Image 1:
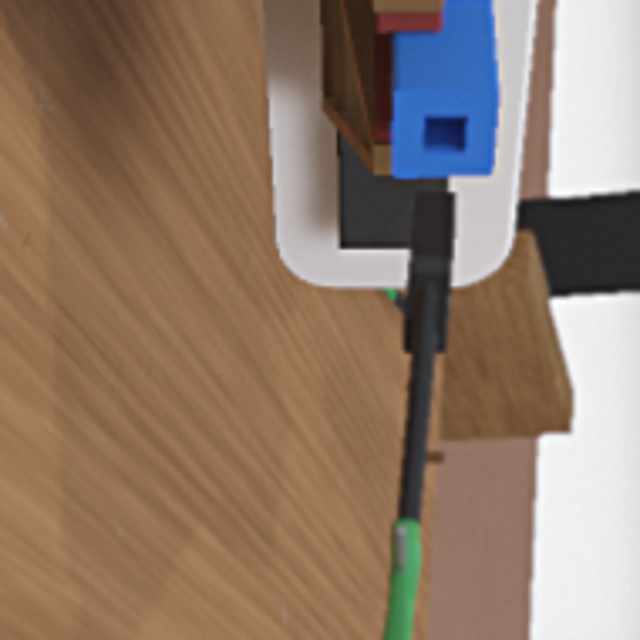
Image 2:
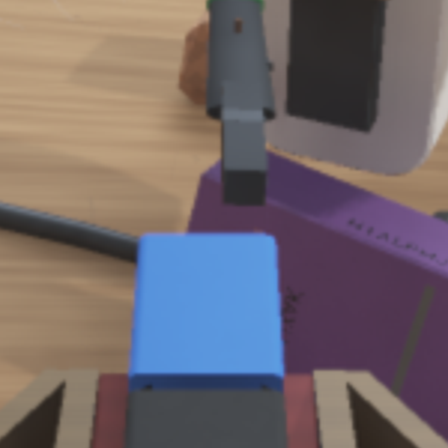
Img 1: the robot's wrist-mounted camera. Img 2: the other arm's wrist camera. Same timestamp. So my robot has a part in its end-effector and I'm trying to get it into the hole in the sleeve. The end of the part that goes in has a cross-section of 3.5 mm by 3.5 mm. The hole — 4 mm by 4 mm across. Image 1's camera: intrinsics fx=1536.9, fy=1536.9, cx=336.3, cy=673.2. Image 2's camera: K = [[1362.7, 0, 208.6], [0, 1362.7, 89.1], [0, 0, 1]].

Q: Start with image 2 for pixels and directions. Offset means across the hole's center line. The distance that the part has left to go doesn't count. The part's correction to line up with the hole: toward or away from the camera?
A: Toward

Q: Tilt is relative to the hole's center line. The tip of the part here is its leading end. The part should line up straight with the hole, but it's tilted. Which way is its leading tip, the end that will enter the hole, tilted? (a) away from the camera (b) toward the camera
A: b

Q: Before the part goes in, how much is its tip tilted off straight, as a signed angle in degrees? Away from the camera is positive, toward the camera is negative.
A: -4.6°

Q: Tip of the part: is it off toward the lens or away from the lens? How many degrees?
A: Toward the lens, 4.6°

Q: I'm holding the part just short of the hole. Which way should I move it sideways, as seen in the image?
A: Left.

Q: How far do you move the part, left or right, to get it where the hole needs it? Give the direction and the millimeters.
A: 3 mm left
